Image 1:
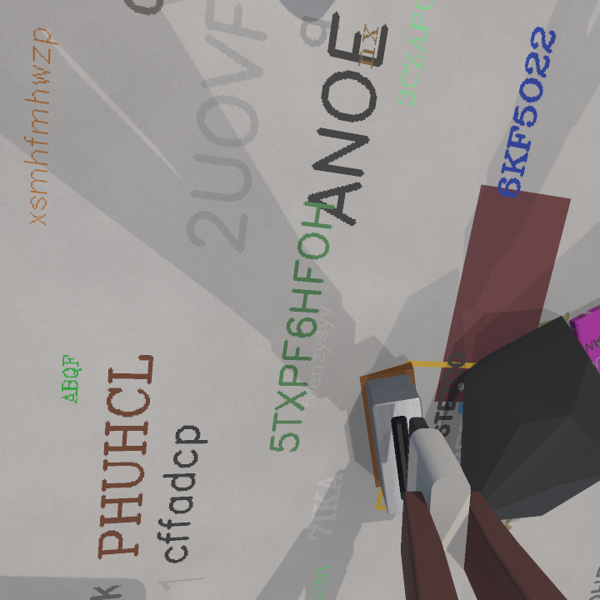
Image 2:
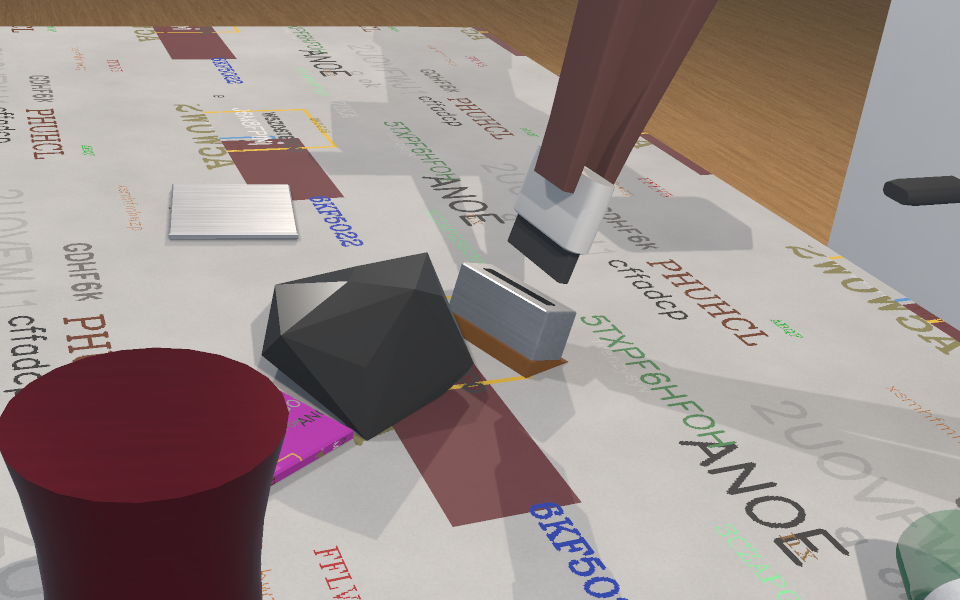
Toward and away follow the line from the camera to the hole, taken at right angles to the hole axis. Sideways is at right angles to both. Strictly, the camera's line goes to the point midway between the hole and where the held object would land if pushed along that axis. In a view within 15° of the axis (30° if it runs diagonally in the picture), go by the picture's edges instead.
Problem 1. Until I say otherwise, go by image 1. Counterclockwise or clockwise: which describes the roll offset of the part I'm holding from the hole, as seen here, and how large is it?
Clockwise, 10°.
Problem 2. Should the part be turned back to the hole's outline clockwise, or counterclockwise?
counterclockwise
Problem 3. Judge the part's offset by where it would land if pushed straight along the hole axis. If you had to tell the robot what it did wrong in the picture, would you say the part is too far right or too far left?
I'd say it's too far right.
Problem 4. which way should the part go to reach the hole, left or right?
left
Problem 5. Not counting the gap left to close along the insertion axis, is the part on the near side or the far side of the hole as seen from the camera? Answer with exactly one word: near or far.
near
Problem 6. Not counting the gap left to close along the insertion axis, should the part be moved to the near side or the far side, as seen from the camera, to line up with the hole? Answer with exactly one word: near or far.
far
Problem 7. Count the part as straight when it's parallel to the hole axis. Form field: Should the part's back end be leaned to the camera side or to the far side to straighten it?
The back end should be leaned 5° to the far side.
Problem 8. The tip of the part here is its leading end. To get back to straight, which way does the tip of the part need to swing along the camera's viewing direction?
Toward the camera
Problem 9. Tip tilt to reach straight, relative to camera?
5° toward the camera.
